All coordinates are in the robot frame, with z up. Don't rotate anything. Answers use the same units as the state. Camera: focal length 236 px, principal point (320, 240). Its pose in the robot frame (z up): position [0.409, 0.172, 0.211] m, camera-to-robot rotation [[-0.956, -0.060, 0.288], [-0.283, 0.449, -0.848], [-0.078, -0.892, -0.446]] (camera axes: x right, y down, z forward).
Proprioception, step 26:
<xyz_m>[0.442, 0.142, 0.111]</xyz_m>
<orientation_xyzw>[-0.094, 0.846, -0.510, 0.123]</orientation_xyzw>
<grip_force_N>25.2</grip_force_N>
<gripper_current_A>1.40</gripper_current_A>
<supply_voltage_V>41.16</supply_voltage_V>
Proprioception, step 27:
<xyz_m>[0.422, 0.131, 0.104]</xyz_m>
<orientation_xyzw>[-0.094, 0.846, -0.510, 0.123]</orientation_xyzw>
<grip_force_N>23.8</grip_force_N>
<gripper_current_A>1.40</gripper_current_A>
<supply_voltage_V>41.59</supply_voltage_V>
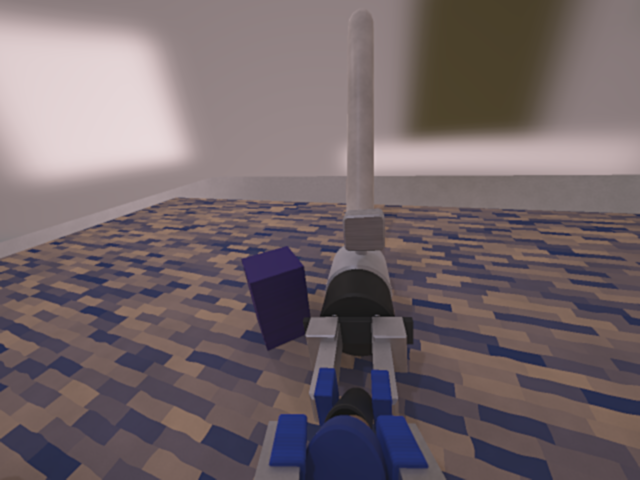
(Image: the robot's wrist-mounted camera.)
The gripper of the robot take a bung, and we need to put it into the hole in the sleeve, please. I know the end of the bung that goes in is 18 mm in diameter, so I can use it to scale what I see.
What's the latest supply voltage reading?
41.59 V

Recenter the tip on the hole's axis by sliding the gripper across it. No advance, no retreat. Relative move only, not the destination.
[0.004, 0.001, -0.001]

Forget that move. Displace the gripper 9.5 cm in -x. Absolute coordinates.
[0.327, 0.131, 0.104]

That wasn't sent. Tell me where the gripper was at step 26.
[0.442, 0.142, 0.111]
